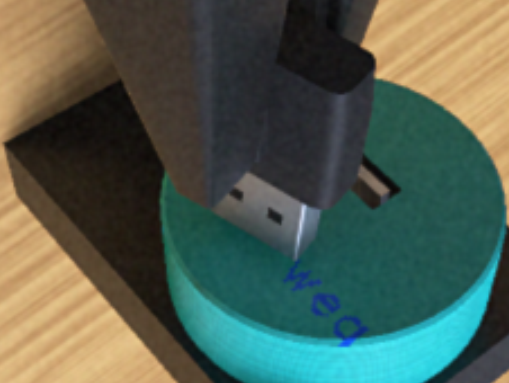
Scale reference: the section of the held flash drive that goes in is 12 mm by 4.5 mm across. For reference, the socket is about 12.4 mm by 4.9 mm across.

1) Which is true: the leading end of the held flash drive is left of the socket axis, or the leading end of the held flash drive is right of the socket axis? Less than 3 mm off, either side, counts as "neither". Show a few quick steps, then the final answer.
Leading end at [262, 224], socket at [353, 168]
Gap along the axis ≈ 1.4 mm
Pushed straight in, it lands at [262, 231]
Its miss has a component of 88.0 px left
Scale that way ≈ 8.45 px/mm
Offset = 88.0 / 8.45 = 10.4 mm
=> left
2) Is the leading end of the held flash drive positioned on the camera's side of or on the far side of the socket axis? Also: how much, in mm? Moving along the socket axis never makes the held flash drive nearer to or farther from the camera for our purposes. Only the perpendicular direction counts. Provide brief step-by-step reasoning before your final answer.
Leading end at [262, 224], socket at [353, 168]
Gap along the axis ≈ 1.4 mm
Pushed straight in, it lands at [262, 231]
Its miss has a component of 67.3 px towards the camera
Scale that way ≈ 6.67 px/mm
Offset = 67.3 / 6.67 = 10.1 mm
=> 10.1 mm to the camera's side
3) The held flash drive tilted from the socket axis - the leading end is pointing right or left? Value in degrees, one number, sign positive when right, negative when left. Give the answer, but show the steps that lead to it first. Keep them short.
Leading end at [262, 224]
20 mm back along its center line: [278, 102]
If it were straight, that would be at [262, 106]
The difference has a component of 15.7 px right
At about 9.81 px/mm, that's 15.7 / 9.81 = 1.6 mm
Its rear end leans asin(1.6 / 20) = 5° that way, so its leading end points left
=> -5
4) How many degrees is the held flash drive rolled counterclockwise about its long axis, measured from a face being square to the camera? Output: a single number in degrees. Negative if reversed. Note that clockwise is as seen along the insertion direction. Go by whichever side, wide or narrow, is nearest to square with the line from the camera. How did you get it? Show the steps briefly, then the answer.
Across its leading end, its midline runs from [220, 198] to [306, 249]
Square to the camera, that would run from [210, 217] to [314, 230]
So it's rolled about 29° clockwise
=> -29
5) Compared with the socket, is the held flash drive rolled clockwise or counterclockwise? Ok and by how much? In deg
17° counterclockwise
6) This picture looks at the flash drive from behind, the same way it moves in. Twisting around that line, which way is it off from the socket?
Counterclockwise.
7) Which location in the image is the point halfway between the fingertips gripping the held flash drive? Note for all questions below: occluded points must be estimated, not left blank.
[273, 119]
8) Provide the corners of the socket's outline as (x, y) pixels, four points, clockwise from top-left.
[305, 147], [335, 128], [403, 190], [372, 210]
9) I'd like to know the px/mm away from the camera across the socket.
6.4
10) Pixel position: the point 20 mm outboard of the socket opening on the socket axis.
[364, 50]
